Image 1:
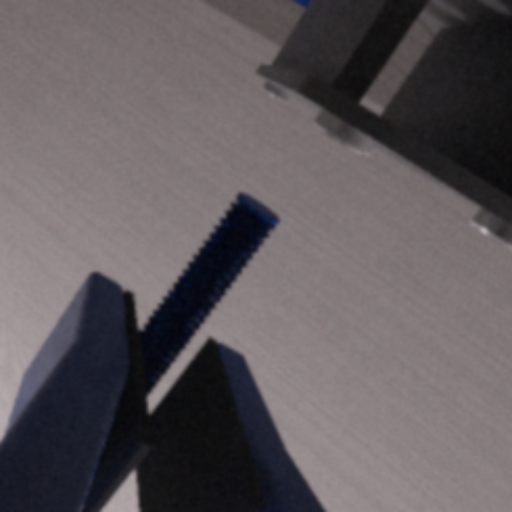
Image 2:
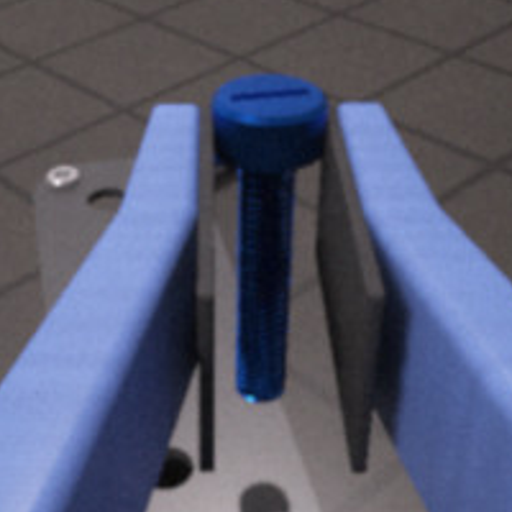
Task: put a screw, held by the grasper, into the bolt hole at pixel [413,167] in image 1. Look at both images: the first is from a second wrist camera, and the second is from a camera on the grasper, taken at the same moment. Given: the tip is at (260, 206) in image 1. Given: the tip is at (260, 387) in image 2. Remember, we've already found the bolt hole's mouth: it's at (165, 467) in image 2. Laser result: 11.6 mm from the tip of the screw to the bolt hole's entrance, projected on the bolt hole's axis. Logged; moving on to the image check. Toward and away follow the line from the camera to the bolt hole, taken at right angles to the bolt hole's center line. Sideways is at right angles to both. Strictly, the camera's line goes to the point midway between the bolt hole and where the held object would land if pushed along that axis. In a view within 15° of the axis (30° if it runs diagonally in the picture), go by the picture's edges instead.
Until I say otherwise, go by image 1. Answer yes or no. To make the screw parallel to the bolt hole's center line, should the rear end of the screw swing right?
yes
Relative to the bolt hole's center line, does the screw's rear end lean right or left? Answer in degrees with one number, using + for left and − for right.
3.0
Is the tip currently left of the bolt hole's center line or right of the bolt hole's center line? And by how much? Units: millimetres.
left, 11.3 mm
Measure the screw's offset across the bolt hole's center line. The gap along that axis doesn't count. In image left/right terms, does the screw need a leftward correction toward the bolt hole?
No
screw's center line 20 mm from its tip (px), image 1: (159, 343)
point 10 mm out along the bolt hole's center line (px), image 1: (355, 246)
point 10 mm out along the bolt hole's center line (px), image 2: (160, 408)
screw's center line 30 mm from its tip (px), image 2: (267, 155)
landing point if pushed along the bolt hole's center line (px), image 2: (260, 457)
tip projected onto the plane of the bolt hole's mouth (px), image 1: (323, 111)
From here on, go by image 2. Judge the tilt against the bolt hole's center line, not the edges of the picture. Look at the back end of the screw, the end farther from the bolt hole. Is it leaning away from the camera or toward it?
Away
